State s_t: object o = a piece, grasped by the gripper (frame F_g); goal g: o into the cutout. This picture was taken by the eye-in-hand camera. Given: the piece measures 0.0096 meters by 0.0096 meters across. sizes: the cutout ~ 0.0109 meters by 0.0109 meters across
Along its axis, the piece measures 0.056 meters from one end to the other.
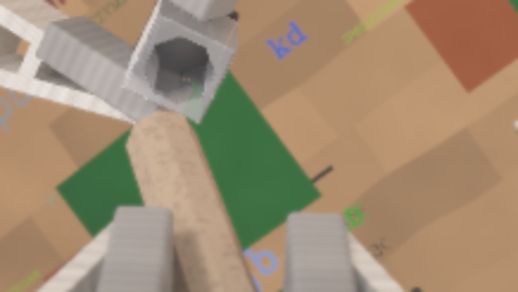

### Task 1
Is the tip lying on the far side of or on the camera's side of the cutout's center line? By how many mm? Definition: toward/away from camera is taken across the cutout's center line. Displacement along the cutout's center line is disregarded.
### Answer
Far side, 2.6 mm

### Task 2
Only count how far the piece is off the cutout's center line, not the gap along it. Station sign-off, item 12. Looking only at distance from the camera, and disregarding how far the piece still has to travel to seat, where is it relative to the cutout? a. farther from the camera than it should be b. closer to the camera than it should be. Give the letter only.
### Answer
a

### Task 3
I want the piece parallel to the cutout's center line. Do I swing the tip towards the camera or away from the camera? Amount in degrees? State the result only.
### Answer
Away, 11°

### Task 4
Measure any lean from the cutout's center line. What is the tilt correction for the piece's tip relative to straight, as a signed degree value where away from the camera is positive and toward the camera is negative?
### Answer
+11°

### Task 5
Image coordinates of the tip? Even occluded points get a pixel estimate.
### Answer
(160,139)

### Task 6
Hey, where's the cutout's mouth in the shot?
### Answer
(179,70)

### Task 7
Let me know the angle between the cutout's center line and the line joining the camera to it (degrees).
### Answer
19°

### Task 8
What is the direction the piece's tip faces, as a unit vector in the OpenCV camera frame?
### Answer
[-0.24, -0.61, 0.76]

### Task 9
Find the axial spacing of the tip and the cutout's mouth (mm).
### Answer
24.2 mm

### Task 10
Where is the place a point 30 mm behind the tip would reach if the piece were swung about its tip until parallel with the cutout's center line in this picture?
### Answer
(144,229)

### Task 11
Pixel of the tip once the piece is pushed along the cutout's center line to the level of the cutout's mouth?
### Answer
(171,84)
